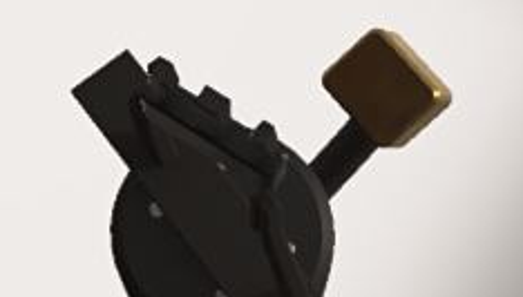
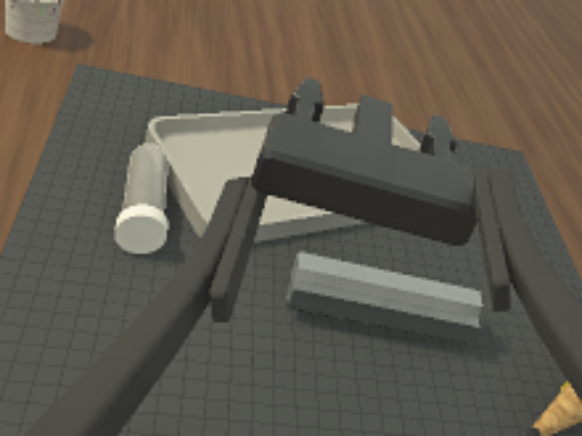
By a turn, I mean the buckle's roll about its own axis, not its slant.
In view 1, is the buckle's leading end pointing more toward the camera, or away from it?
Toward
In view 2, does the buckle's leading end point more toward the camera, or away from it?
Away
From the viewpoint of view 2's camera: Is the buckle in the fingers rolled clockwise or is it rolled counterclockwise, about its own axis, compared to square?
Clockwise
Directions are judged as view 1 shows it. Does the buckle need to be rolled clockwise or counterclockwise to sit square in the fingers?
Clockwise
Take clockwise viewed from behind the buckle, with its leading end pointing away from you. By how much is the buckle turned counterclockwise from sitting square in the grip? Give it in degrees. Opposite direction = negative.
-19.8
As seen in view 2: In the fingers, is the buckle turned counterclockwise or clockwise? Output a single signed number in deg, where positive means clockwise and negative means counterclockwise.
19.8
